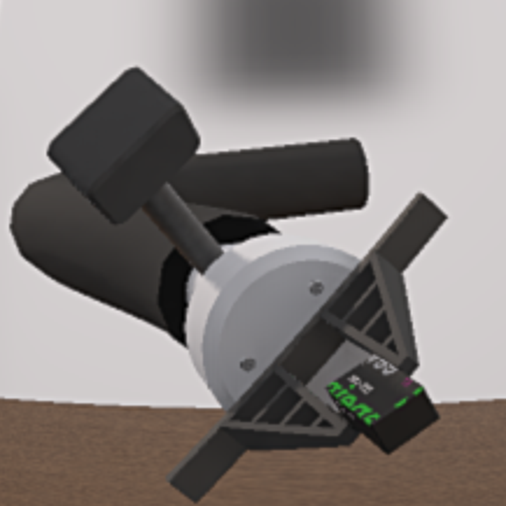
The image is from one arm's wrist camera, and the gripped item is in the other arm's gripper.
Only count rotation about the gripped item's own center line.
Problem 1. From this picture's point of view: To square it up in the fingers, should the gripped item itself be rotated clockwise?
No

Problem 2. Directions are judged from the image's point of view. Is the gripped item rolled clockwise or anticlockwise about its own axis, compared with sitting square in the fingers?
Clockwise

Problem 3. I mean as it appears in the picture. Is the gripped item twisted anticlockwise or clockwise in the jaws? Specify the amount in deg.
17 degrees clockwise

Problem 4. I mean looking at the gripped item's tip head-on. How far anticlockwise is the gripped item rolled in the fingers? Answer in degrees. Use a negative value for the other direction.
-17
